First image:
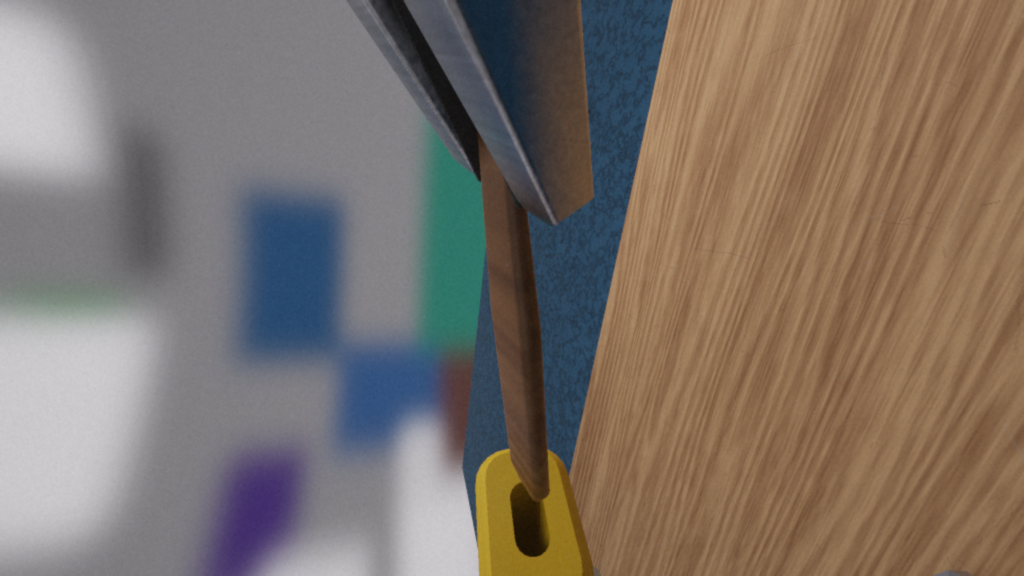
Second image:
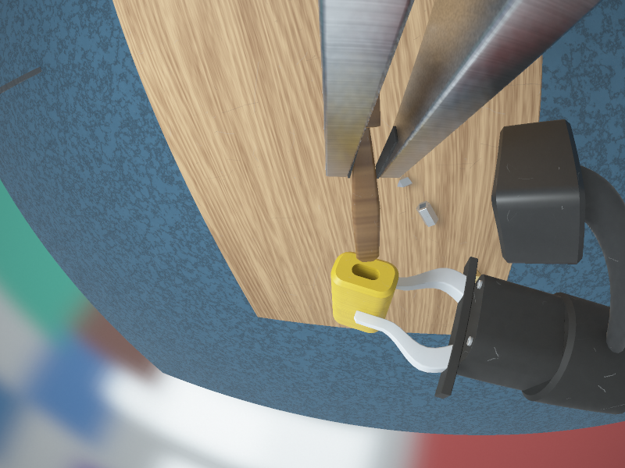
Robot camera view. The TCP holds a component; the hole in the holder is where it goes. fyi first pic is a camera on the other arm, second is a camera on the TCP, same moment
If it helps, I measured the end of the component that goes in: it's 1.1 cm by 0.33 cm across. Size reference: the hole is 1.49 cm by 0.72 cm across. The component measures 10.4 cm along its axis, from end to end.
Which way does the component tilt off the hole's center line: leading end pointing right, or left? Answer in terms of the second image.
Right
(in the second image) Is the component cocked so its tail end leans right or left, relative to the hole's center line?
Left
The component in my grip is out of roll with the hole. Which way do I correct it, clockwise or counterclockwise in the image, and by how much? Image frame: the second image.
Clockwise, by 22.3°.
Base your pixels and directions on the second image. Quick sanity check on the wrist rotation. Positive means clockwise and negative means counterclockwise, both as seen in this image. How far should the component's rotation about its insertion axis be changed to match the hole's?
22.3°
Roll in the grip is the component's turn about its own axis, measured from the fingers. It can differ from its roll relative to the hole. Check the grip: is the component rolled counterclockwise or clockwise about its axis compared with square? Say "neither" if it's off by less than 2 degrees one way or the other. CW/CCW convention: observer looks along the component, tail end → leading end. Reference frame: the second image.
neither
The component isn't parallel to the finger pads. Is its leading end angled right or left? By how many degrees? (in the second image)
Right, 9.3 degrees
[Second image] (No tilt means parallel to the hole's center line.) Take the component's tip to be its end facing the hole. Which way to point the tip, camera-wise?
Toward the camera.
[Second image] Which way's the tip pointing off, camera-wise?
Away from the camera.
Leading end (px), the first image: (530, 486)
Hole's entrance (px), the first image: (529, 516)
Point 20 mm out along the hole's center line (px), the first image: (529, 460)
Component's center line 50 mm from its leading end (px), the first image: (507, 246)
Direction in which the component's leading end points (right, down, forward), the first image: [0.08, 0.88, 0.47]
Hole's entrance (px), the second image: (365, 271)
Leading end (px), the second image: (367, 260)
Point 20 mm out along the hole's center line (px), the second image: (368, 250)
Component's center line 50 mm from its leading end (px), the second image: (365, 190)
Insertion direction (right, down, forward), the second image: [0.08, 0.59, 0.80]
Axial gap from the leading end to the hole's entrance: 11.6 mm
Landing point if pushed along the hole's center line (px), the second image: (366, 271)
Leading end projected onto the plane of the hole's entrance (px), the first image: (530, 516)
